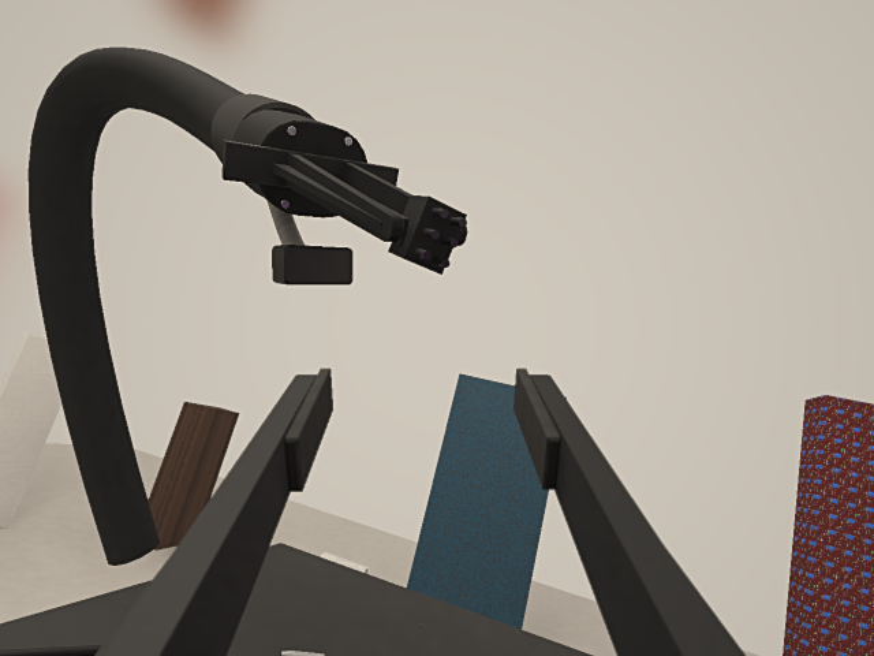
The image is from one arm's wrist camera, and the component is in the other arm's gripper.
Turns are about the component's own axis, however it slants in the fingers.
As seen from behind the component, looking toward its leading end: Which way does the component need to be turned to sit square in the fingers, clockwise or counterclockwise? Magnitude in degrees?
clockwise, 18.1 deg

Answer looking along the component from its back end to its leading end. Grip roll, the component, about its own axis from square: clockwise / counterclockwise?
counterclockwise

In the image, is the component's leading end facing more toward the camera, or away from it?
toward
